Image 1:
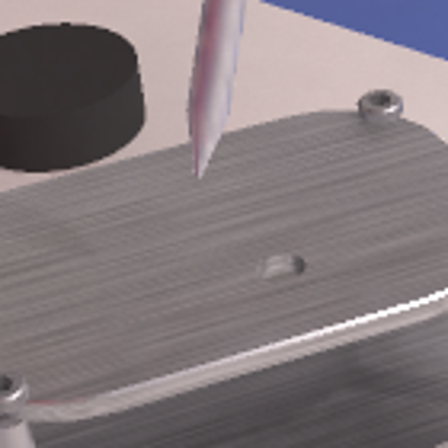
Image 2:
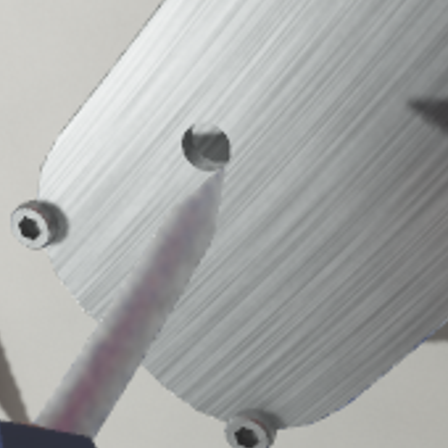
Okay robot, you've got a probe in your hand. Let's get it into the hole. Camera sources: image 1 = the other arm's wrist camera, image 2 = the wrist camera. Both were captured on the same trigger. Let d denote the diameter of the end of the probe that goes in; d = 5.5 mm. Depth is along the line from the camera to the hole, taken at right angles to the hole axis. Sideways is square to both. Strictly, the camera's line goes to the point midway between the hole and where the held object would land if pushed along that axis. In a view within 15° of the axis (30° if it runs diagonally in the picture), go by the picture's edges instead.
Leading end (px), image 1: (198, 176)
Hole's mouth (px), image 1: (281, 267)
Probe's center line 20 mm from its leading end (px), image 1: (221, 22)
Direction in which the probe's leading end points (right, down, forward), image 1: [-0.19, 0.92, 0.33]
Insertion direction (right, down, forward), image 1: [0.04, 0.77, 0.64]
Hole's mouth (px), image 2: (206, 147)
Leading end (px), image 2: (221, 170)
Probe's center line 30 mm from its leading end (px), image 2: (84, 399)
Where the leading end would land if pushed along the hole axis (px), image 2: (271, 121)
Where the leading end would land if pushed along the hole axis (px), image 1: (211, 269)
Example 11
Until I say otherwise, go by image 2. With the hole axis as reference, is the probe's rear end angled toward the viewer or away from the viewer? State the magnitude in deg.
Away, 20°
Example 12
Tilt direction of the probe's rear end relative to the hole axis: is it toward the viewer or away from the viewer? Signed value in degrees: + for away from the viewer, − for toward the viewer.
20
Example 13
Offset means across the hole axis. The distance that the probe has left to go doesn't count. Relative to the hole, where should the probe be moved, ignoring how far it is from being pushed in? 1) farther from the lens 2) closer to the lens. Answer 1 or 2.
1
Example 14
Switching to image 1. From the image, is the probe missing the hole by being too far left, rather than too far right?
Yes
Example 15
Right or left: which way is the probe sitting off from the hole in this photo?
left
